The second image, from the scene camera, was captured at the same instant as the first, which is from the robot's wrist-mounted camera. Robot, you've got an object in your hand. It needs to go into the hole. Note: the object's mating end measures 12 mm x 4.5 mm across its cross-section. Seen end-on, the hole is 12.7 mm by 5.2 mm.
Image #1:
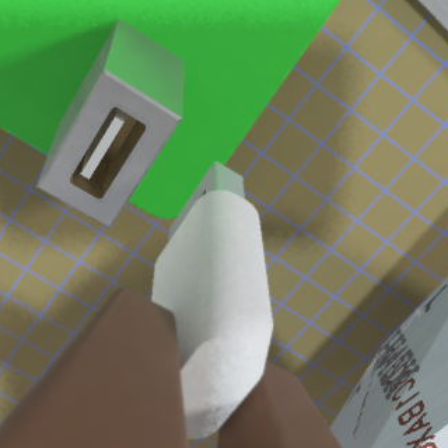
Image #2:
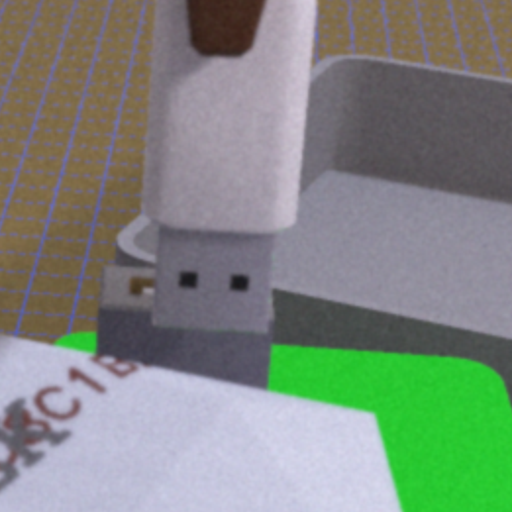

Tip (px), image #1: (205, 203)
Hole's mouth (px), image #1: (107, 154)
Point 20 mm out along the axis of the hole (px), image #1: (92, 221)
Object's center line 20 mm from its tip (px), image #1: (206, 277)
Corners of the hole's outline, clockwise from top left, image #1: (113, 105), (147, 126), (101, 200), (68, 181)
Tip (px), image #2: (209, 322)
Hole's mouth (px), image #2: (186, 289)
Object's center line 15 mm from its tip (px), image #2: (220, 189)
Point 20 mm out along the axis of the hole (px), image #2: (199, 121)
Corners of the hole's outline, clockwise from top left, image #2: (130, 276), (242, 284), (243, 303), (129, 294)
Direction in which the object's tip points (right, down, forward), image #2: [-0.04, 0.94, 0.35]
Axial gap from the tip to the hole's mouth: 3 mm
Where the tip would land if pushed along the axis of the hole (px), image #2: (207, 344)
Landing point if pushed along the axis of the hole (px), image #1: (205, 195)
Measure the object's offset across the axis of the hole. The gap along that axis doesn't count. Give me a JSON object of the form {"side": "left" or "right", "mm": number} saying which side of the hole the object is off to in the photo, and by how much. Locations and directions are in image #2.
{"side": "right", "mm": 3}
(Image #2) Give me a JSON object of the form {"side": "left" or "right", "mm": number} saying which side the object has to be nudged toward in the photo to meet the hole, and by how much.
{"side": "left", "mm": 3}
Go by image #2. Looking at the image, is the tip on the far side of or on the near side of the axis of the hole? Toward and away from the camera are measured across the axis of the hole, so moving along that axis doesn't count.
Near side
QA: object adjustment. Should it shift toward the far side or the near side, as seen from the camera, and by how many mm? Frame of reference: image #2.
Far side, 14 mm
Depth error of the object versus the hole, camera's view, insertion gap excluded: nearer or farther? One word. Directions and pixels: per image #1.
farther
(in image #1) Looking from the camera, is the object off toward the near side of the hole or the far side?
Far side
